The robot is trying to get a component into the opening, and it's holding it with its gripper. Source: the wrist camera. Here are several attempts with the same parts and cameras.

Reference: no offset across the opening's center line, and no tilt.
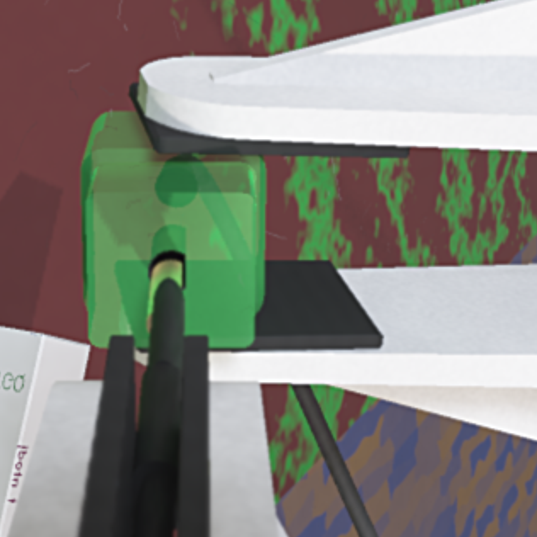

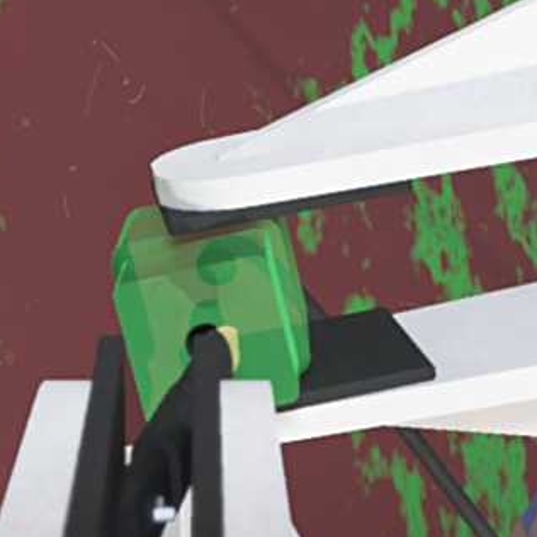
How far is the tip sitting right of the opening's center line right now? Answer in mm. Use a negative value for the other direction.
2.3

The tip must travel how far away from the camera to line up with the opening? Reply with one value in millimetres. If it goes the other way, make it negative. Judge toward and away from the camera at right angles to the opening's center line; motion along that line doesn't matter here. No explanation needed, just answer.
3.5
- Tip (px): [227, 345]
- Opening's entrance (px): [206, 343]
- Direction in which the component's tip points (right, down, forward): [0.15, -0.01, 0.99]

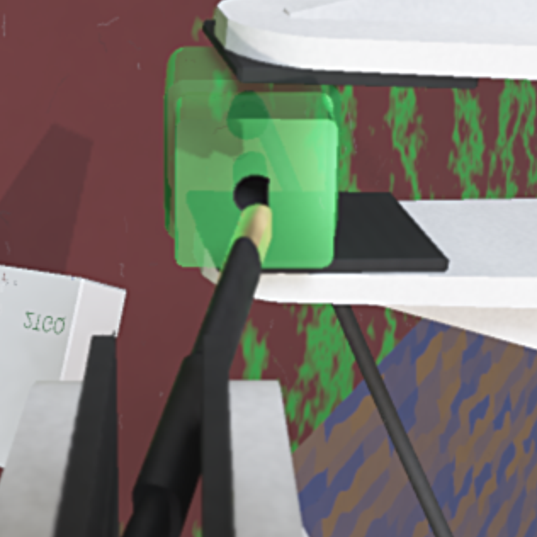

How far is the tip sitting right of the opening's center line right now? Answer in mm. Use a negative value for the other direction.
0.3

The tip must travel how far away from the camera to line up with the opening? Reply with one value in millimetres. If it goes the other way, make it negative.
2.0
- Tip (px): [260, 220]
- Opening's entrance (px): [255, 194]
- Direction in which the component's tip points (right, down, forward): [0.25, -0.46, 0.85]

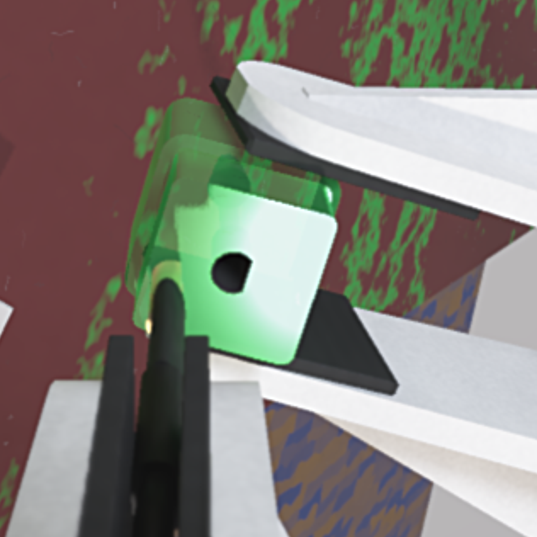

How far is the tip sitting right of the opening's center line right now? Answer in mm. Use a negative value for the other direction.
-6.6

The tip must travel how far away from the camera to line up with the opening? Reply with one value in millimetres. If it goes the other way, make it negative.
-0.2
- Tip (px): [170, 277]
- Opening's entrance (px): [233, 272]
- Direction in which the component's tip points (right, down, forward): [-0.01, -0.25, 0.97]

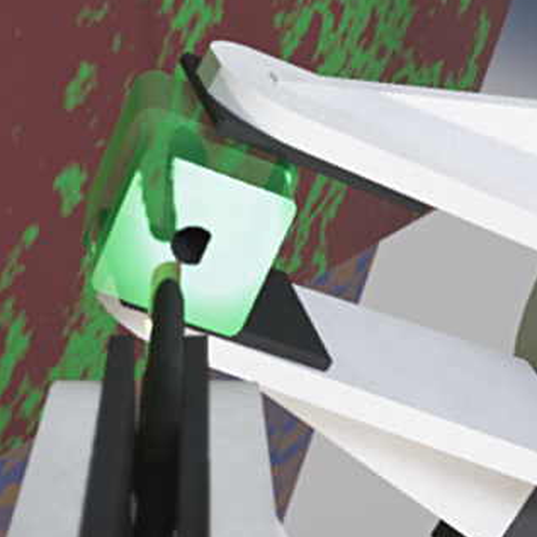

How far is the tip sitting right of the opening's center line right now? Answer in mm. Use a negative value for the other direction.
-2.5

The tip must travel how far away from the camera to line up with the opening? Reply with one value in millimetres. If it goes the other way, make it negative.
-0.6
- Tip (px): [170, 277]
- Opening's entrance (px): [192, 245]
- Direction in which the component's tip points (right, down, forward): [-0.01, -0.25, 0.97]

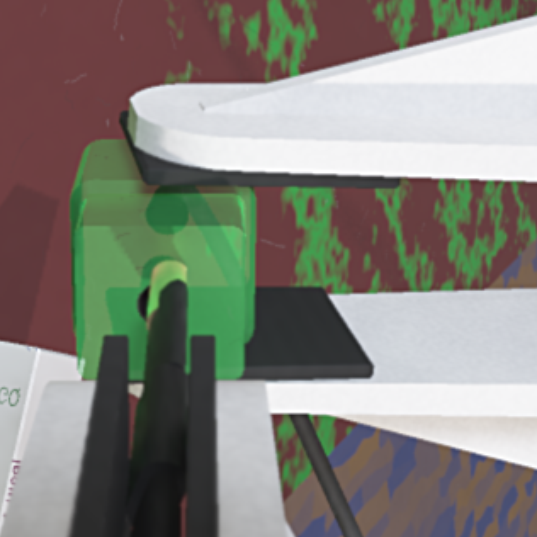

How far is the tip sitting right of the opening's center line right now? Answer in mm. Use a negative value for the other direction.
0.9

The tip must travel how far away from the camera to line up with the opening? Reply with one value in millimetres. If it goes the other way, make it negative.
3.3
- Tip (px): [170, 277]
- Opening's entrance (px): [160, 304]
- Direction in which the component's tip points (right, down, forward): [-0.01, -0.25, 0.97]

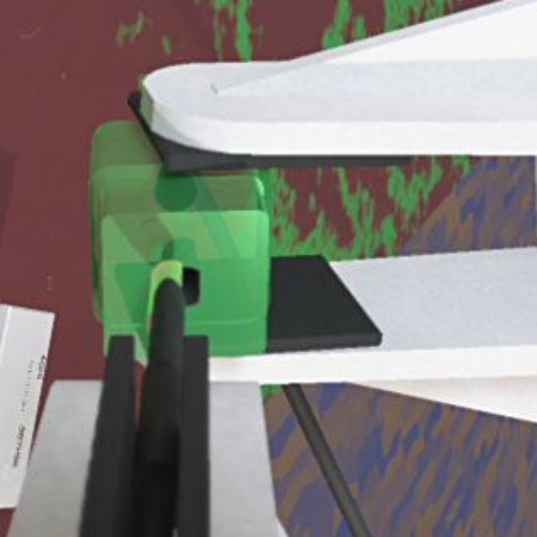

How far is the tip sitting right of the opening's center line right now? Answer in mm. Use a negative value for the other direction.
-1.4

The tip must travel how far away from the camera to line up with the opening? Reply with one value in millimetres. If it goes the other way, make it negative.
3.0
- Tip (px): [170, 277]
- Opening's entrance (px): [185, 287]
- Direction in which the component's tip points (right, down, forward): [-0.01, -0.25, 0.97]

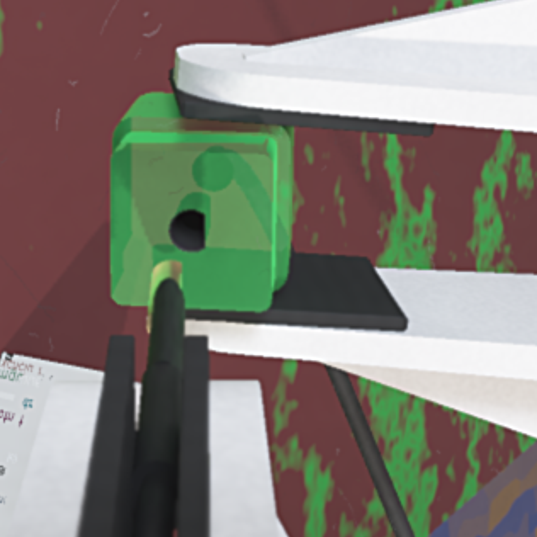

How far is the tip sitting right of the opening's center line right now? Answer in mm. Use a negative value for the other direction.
-0.3

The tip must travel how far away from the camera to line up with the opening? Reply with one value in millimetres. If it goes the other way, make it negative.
-3.4
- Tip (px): [170, 277]
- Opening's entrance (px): [191, 230]
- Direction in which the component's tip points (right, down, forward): [-0.01, -0.25, 0.97]
